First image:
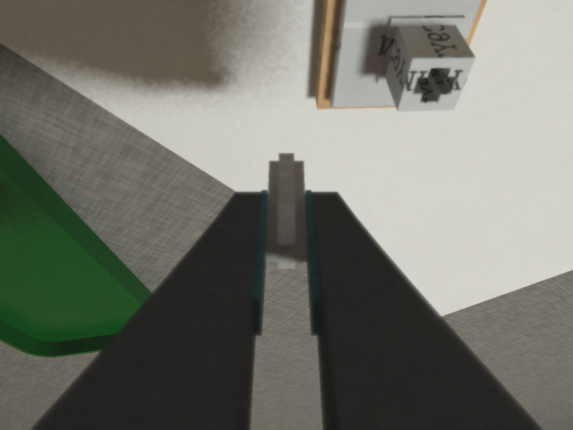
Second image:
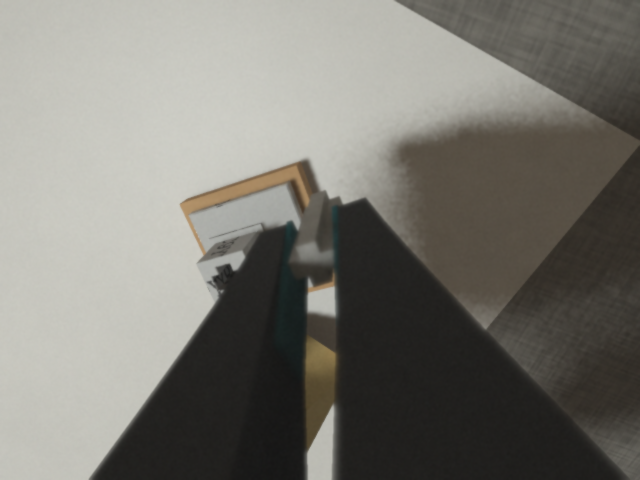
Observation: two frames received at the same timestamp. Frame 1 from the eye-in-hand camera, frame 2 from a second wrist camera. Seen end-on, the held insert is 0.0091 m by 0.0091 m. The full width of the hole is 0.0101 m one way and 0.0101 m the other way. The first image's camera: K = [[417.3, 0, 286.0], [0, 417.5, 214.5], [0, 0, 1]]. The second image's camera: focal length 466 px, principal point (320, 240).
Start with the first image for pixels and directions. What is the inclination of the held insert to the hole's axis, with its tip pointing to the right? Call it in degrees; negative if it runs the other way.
2
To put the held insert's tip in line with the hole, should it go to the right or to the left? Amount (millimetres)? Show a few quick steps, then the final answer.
Tip at (286, 166), hole at (434, 85)
Gap along the axis ≈ 11.6 mm
Pushed straight in, it lands at (283, 137)
Its miss has a component of 158.6 px to the left
Scale that way ≈ 3.75 px/mm
Offset = 158.6 / 3.75 = 42.3 mm
Final answer: Right, 42.3 mm
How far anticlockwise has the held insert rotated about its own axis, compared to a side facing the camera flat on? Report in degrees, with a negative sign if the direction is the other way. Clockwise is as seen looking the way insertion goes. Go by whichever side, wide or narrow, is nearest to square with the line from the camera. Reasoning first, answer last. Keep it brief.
Across its tip, its midline runs from (269, 166) to (303, 166)
Square to the camera, that would run from (269, 166) to (303, 166)
So it's rolled about 0°
Final answer: 0
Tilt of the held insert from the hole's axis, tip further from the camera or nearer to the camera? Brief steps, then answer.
Tip at (286, 166)
30 mm back along its center line: (286, 256)
If it were straight, that would be at (295, 261)
The difference has a component of 6.4 px nearer to the camera
At about 2.62 px/mm, that's 6.4 / 2.62 = 2.4 mm
Its tail end leans asin(2.4 / 30) = 5° that way, so its tip points further from the camera
Final answer: Further
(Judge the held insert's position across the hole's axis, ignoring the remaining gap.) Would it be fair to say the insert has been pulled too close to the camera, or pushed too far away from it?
pushed
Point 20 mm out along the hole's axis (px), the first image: (459, 137)
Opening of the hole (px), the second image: (229, 280)
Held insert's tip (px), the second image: (325, 208)
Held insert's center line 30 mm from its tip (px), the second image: (314, 264)
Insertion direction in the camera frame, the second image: [0.16, -0.38, 0.91]
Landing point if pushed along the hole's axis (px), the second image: (331, 195)
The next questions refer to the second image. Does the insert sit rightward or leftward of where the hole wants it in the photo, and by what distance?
Rightward, 31.2 mm
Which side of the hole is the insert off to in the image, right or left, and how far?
Right, 31.2 mm
